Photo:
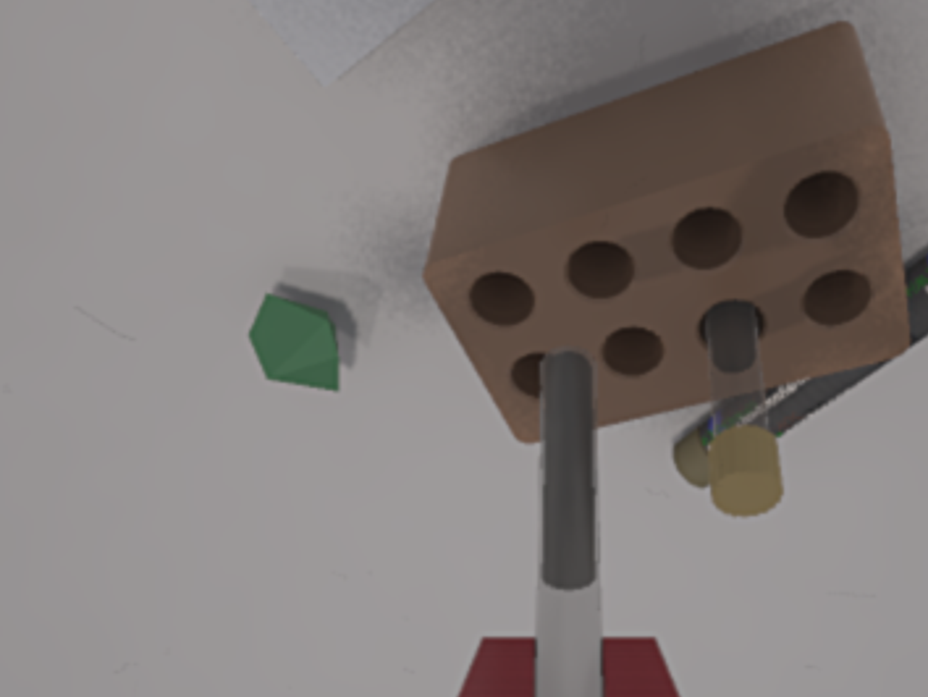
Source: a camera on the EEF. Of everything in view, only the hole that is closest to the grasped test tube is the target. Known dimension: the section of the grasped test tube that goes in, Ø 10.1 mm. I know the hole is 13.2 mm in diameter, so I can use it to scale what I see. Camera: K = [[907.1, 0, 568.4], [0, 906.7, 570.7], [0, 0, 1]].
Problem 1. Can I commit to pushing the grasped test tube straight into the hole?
Not yet. Tilt the grasped test tube's back end 3° to the left and 7° toward the viewer, pivoting on its leading end. Move the grasped test tube 5 mm to the right and 4 mm toward the viewer. Then guide it straight in.

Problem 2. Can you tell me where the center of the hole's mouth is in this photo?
(600, 273)

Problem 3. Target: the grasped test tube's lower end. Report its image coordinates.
(568, 362)

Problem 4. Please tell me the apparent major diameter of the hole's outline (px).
68

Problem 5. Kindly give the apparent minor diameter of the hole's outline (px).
58

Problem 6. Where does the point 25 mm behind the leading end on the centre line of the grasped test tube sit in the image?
(568, 474)

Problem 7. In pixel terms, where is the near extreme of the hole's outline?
(602, 243)

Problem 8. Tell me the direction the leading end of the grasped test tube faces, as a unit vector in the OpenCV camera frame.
[0.00, -0.87, 0.50]

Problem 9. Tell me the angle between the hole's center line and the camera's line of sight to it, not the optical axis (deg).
35

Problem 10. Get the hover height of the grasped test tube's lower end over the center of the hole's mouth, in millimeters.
23

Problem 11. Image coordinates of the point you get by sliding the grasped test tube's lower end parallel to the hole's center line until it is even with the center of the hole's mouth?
(574, 286)

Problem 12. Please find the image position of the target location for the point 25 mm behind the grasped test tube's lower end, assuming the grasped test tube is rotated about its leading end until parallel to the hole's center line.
(561, 462)
